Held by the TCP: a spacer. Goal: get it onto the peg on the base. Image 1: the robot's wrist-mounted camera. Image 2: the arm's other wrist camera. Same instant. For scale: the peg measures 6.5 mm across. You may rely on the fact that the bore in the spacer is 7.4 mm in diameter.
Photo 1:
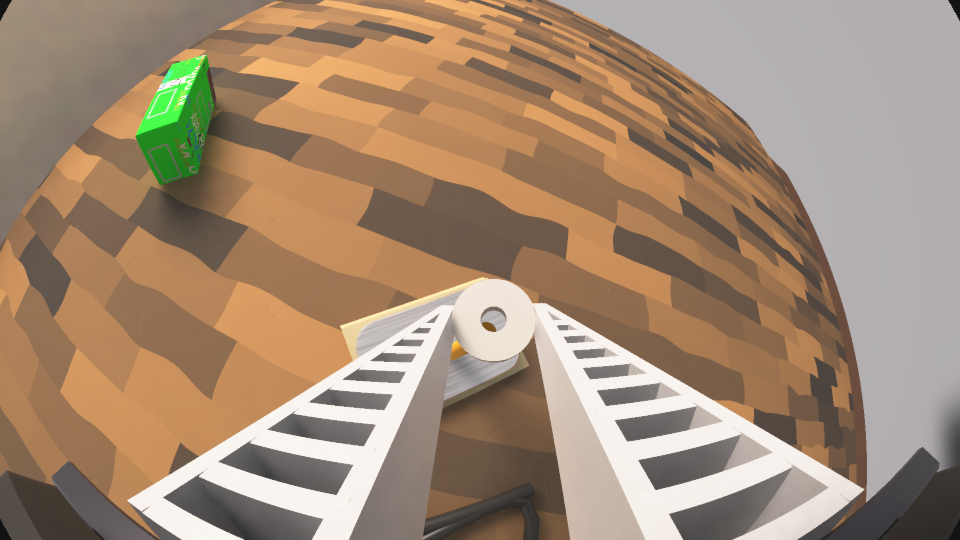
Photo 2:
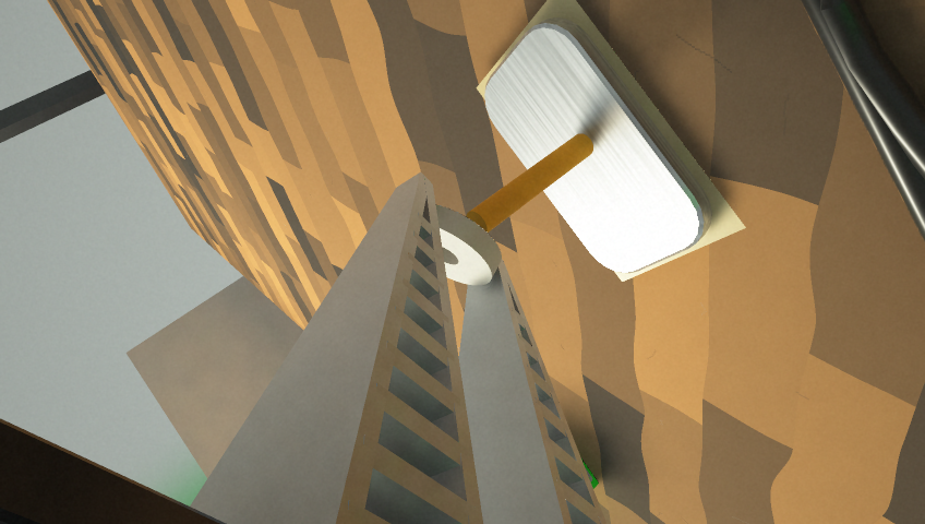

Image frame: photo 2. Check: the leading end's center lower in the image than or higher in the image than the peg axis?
higher
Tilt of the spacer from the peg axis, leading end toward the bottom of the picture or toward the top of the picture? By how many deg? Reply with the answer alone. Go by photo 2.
up, 21°
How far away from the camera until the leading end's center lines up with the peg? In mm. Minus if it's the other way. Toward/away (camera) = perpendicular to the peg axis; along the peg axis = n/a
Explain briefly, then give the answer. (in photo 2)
Photo 2: leading end at x=454, y=236, peg at x=476, y=223
Photo 1: leading end at x=493, y=322, peg at x=486, y=331
Let g be the gap along the axis, d the offset away from photo 2's camera, and s the offset downward in photo 2
s ≈ -0.6 mm
In photo 2 it looks 5.6 mm out along the axis: 0.83 g + 0.56 d = 5.6
In photo 1 it looks -1.3 mm across the axis (down is positive): -0.99 d - 0.16 s = -1.3
Solving: g = 5.8 mm, d = 1.4 mm
So: -1.4
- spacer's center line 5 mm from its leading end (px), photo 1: x=493, y=319
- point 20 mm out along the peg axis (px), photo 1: x=513, y=315
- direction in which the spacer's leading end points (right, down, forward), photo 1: [0.04, 0.34, 0.94]
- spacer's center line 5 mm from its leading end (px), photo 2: x=444, y=253
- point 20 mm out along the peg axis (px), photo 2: x=413, y=269
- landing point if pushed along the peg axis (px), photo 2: x=472, y=223
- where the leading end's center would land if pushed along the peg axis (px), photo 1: x=486, y=327
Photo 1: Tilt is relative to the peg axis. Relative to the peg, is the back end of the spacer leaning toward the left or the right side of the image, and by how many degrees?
Toward the left side, 22 degrees
